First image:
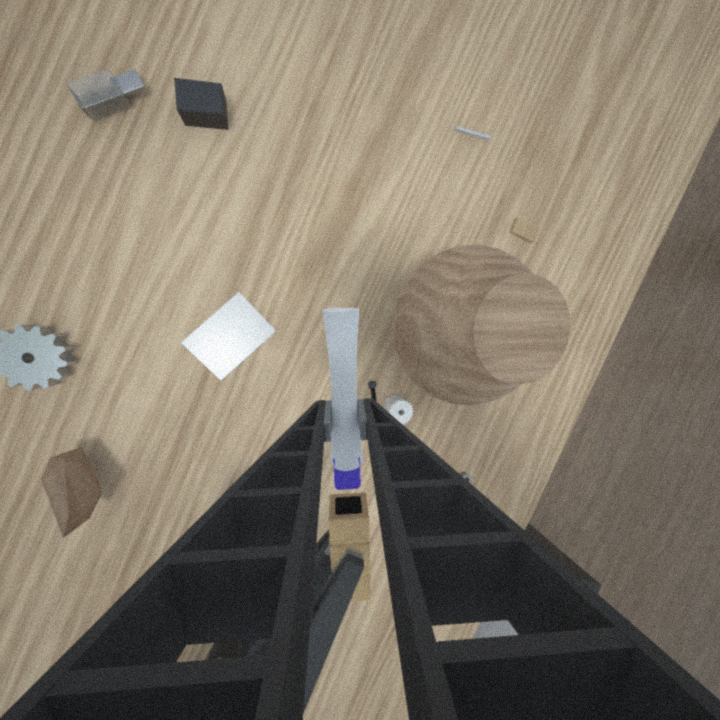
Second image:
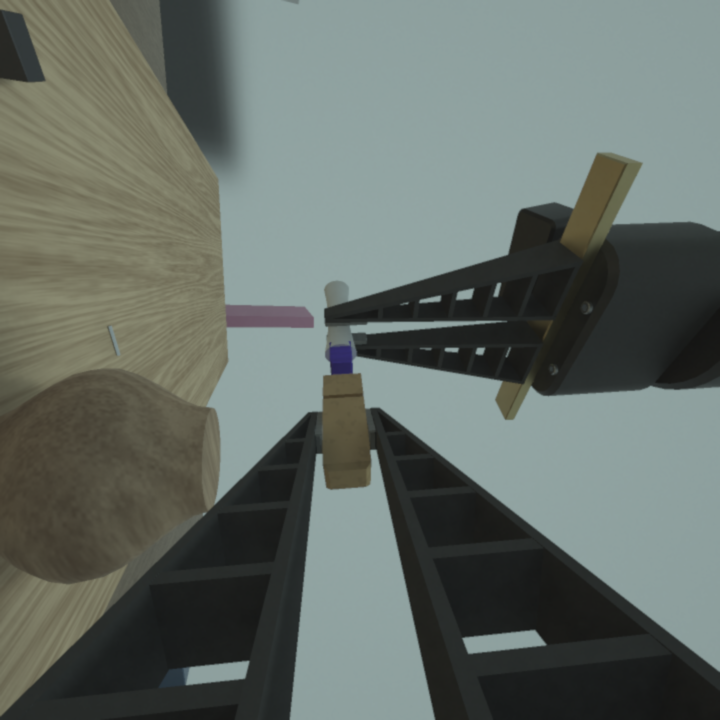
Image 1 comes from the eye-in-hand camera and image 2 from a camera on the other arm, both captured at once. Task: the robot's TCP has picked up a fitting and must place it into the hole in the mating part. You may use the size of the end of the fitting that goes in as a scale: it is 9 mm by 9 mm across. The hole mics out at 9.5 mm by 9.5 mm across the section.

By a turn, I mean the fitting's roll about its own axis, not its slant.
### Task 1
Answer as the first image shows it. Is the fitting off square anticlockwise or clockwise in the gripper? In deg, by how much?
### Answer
0.0 degrees
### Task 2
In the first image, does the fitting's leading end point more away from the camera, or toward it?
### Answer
Away
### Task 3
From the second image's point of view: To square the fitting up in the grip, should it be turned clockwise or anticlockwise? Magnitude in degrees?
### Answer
0.0 degrees
